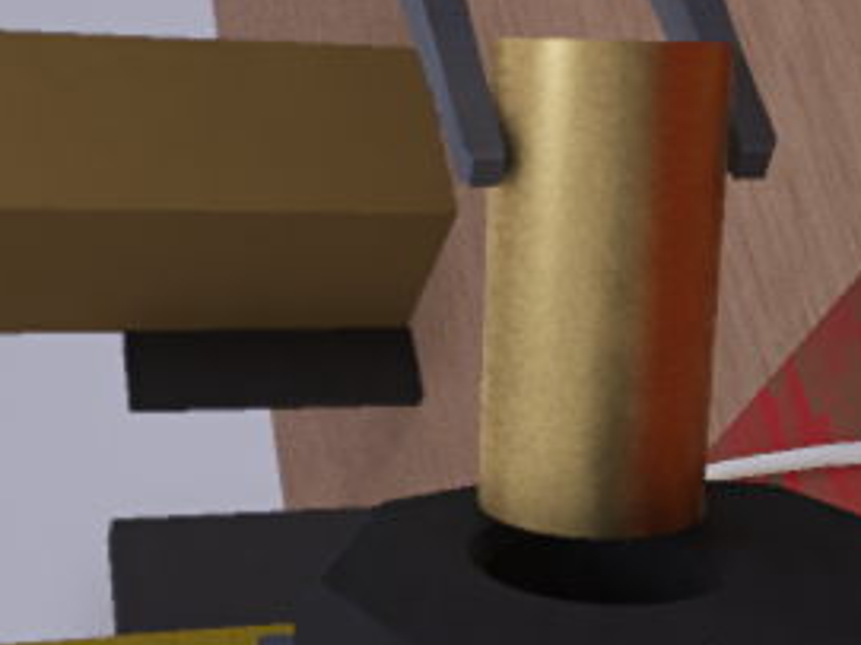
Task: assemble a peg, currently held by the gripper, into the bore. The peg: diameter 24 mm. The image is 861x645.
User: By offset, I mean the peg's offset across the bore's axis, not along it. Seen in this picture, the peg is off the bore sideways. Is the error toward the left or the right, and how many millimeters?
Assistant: Toward the left, 1.7 mm
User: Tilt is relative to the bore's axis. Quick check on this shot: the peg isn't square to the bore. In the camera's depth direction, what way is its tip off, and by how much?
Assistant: Toward the camera, 2°
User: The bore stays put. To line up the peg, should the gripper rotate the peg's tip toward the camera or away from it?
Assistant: Rotate the tip 2° away from the camera.
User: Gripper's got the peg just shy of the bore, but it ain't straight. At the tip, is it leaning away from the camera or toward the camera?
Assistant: Toward
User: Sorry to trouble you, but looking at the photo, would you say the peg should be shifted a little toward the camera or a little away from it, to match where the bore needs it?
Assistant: toward
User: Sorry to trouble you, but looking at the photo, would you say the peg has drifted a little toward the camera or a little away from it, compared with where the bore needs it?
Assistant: away
